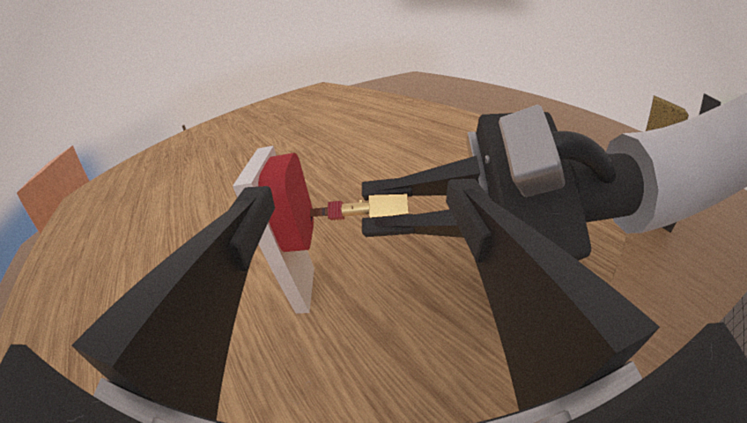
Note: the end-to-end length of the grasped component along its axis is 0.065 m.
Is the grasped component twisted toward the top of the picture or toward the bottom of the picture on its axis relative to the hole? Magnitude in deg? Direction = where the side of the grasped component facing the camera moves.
Can't tell exactly from this view: somewhere between 18 deg down and 80 deg down. A closer look or another angle would help.
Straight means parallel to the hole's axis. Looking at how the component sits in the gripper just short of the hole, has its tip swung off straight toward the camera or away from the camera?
Its tip has swung 9° away from the camera.
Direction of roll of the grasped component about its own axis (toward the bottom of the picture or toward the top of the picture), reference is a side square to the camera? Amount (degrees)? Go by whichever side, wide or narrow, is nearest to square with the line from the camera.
Unclear from this view: probably between 55 deg up and 7 deg down. A closer look or another angle would help.
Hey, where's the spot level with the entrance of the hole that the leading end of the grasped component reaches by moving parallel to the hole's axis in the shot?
[310, 212]
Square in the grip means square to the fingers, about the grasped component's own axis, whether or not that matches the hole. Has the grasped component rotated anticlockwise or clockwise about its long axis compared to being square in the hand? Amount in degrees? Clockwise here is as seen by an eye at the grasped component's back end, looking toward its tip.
Hard to tell from this view: somewhere between 18 deg clockwise and 44 deg anticlockwise. I'd look again from closer, or from another side.
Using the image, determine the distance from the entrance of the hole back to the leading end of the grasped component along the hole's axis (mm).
0.6
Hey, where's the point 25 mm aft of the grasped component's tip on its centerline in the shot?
[345, 209]
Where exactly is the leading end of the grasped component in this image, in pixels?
[310, 212]
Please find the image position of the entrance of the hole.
[311, 217]
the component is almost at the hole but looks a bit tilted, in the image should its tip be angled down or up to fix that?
its tip should be angled down.
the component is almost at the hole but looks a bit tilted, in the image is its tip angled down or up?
its tip is angled up.
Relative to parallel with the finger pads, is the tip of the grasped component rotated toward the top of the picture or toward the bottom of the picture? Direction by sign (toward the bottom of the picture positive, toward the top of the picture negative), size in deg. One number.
0
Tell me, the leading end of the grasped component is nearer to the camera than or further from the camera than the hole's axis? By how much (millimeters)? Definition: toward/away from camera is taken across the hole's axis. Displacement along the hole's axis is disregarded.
Hard to tell from this view: somewhere between 9.0 mm nearer and 4.0 mm further. A closer look or another angle would help.
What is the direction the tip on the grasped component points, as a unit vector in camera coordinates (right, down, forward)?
[-0.98, 0.09, 0.17]
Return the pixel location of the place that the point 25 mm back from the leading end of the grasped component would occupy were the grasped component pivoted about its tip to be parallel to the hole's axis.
[346, 208]
